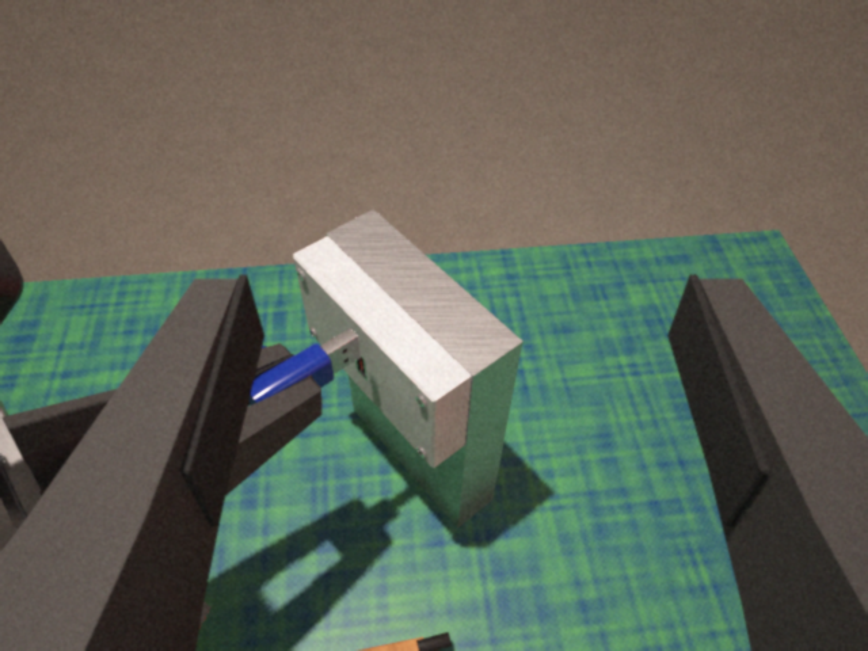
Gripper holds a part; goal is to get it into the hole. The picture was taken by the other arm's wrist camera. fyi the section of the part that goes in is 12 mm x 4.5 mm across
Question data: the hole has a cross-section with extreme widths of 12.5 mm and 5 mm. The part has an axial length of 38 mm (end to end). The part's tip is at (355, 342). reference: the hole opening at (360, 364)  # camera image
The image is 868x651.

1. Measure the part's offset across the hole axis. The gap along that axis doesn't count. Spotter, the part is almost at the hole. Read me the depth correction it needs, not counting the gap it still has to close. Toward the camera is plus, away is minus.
-22.1 mm
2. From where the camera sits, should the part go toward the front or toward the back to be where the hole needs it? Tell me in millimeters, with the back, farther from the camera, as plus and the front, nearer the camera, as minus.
+22.1 mm
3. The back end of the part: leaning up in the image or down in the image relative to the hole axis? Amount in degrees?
0°
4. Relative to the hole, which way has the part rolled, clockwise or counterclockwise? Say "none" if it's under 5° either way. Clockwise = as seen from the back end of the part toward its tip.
none
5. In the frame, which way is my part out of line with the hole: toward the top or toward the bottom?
top
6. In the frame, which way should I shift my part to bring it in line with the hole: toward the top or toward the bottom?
bottom
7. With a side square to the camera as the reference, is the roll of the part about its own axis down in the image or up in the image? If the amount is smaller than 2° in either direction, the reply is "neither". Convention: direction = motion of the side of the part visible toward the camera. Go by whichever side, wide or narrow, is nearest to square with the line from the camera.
Up
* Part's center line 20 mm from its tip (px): (304, 374)
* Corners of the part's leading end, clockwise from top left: (350, 327), (358, 335), (361, 357), (353, 349)
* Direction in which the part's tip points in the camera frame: [0.77, -0.49, 0.41]
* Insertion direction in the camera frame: [0.77, -0.50, 0.41]
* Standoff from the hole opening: 4.1 mm
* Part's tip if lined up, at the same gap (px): (351, 370)
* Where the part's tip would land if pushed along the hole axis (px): (365, 336)
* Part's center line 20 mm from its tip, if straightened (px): (304, 374)
